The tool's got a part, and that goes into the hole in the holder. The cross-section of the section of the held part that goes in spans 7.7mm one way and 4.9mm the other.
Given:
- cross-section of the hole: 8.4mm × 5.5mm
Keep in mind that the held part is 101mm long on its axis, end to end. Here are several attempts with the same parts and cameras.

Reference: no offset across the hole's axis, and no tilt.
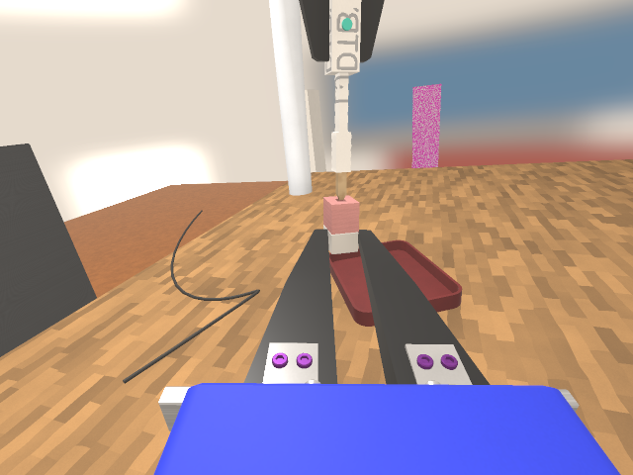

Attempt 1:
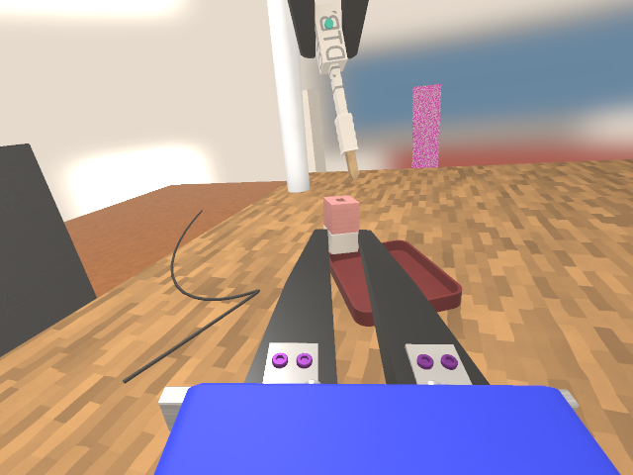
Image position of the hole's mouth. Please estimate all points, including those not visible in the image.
[340, 199]

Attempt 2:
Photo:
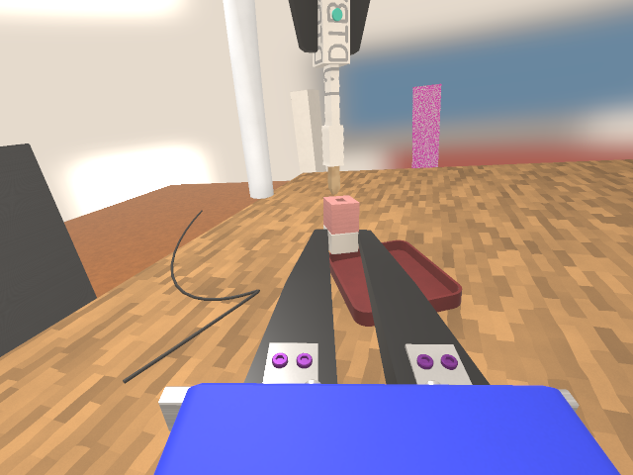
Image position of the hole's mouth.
[340, 199]
